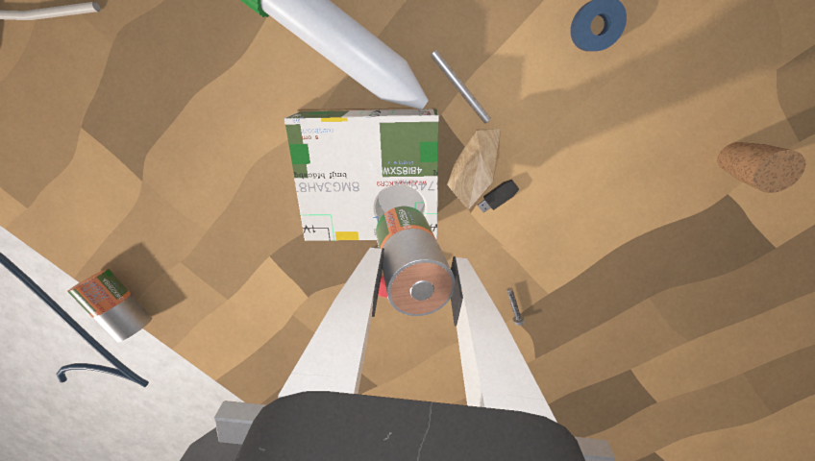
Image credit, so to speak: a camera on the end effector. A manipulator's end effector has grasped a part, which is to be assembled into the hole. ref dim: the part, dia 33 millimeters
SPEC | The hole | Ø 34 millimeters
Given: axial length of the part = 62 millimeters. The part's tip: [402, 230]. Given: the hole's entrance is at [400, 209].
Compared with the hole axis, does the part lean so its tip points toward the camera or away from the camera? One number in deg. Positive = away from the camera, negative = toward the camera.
-0.7
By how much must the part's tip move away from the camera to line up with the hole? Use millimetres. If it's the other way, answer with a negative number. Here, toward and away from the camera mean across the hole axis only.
-3.9
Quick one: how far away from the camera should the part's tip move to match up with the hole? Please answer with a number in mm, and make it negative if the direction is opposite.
-3.9
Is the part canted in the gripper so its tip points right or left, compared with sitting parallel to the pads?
Left
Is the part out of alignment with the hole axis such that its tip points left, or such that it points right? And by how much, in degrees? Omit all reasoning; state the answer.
Left, 11.2°
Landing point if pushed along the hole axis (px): [403, 215]
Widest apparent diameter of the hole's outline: 50 px
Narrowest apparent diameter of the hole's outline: 46 px
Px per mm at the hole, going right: 1.5
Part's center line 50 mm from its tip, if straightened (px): [398, 274]
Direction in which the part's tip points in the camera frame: [-0.16, -0.46, 0.87]
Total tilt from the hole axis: 11.3°
